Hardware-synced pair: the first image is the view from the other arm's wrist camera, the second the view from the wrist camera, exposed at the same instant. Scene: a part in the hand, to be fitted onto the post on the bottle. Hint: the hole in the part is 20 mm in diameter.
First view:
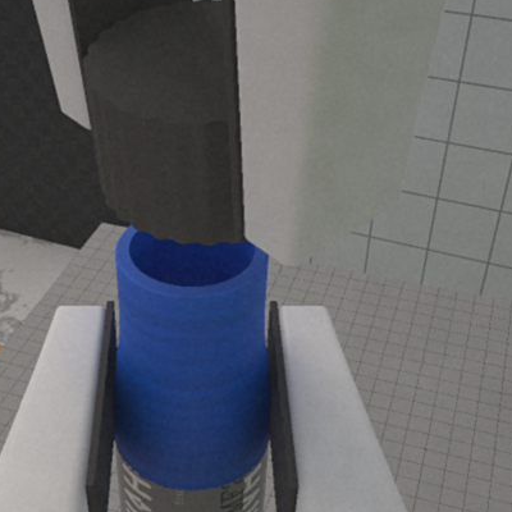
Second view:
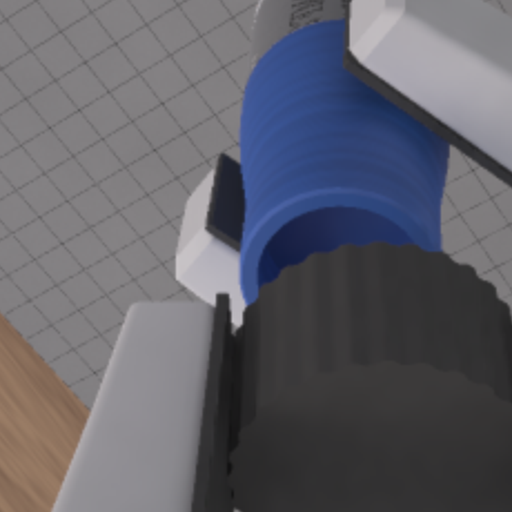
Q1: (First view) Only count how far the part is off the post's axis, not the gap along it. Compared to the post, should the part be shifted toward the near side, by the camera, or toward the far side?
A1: Toward the far side, 2 mm.
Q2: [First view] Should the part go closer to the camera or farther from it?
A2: Farther
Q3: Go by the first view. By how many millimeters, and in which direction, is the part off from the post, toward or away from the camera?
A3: 2 mm toward the camera
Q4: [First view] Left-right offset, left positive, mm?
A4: -2 mm
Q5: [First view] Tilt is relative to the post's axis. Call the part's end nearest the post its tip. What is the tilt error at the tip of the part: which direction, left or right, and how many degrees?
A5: Right, 3°
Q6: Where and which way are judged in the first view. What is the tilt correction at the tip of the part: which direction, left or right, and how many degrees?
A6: Left, 3°
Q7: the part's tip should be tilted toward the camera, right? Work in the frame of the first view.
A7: yes
